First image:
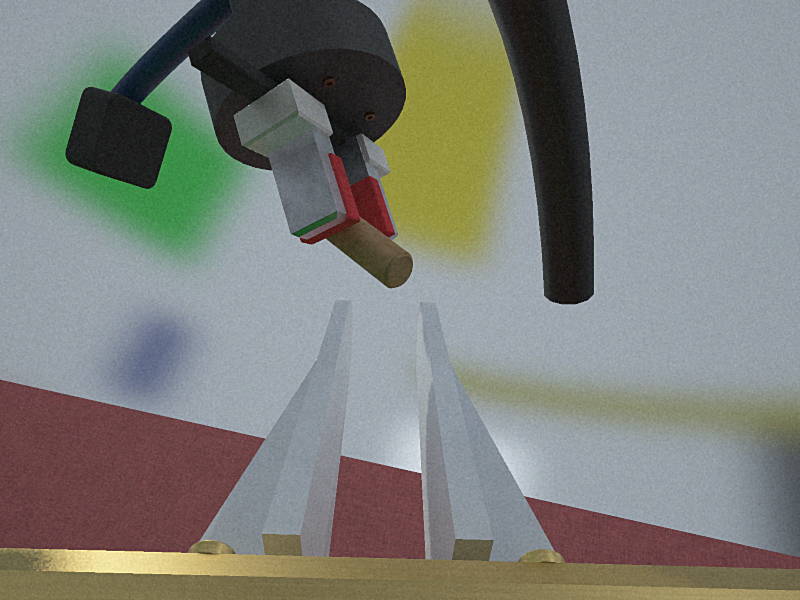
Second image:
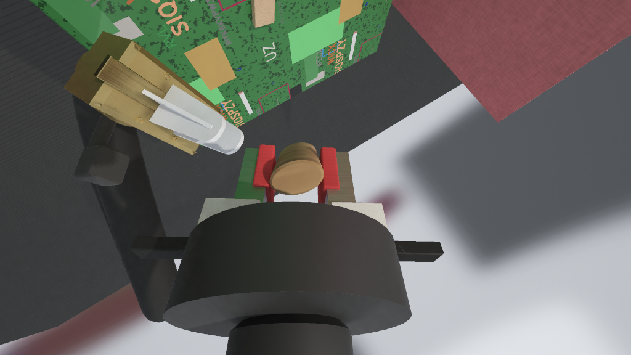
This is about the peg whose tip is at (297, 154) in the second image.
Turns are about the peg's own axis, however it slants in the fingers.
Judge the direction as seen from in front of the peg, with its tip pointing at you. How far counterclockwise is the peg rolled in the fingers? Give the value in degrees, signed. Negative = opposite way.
-16

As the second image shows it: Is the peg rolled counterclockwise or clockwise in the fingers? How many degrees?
16° counterclockwise

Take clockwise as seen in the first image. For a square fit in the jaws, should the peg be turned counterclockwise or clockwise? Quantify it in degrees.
16° counterclockwise

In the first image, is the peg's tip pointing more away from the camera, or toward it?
toward

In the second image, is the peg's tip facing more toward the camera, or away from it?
away

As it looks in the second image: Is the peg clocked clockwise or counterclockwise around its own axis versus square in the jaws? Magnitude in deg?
16° counterclockwise
